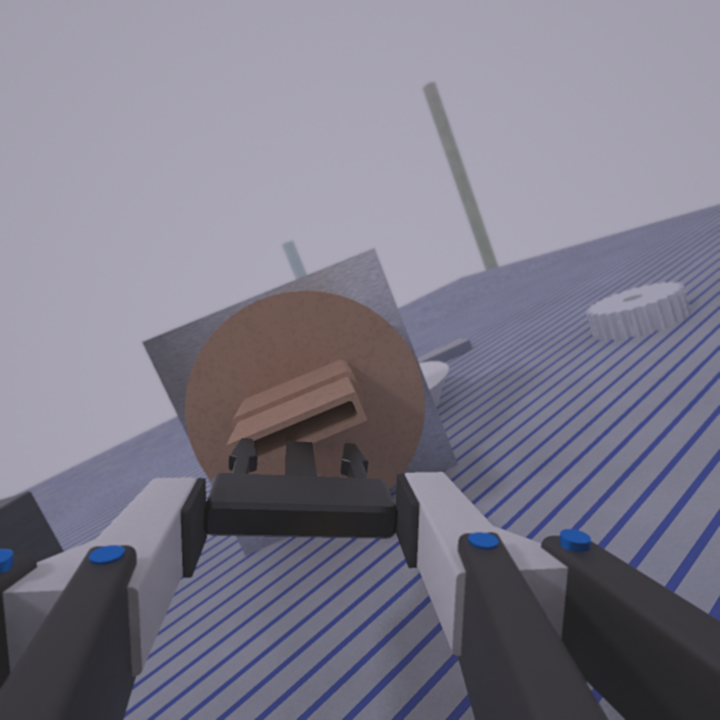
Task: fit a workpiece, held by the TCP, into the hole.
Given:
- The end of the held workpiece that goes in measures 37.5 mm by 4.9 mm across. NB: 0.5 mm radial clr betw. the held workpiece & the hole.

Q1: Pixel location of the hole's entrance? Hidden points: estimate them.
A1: (296, 432)
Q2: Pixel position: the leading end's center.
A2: (298, 448)
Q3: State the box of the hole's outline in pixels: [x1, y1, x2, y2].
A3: [233, 399, 358, 466]
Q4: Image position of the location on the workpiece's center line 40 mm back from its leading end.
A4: (303, 520)
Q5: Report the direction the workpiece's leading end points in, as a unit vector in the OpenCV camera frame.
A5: [-0.14, -0.22, 0.97]
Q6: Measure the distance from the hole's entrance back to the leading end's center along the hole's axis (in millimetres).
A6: 6 mm
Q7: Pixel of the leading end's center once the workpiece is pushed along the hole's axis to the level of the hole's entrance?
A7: (298, 442)
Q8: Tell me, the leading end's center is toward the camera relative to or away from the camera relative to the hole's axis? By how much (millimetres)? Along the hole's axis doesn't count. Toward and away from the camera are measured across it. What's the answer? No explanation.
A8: away, 3 mm
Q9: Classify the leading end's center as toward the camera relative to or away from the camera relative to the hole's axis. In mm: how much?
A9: away, 3 mm
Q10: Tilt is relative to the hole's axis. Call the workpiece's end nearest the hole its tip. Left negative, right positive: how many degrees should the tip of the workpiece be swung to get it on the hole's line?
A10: 2.7°
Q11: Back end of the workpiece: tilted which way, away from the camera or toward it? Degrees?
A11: Away from the camera, 4.3°
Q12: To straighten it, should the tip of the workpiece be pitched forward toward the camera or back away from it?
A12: The tip should be pitched back away from the camera.
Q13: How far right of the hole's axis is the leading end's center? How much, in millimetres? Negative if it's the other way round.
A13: 1
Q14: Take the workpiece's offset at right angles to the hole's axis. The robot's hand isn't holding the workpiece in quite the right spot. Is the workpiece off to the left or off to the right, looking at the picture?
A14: It's off to the right.
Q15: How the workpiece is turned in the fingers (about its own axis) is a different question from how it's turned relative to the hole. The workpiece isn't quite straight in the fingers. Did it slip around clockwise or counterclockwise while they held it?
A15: It slipped around clockwise, 4.7 degrees.
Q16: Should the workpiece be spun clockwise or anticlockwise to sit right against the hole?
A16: anticlockwise
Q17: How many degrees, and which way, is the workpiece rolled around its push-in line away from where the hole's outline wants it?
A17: 27.7° clockwise.
